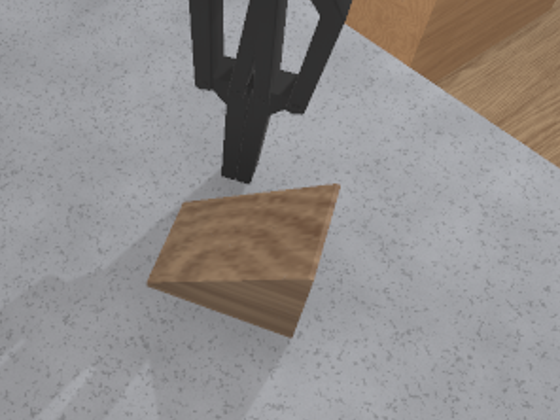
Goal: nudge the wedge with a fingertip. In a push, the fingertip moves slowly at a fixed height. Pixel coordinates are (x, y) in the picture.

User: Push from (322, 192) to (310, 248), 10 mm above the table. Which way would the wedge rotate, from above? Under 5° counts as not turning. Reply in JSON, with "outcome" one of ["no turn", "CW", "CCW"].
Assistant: {"outcome": "CW"}
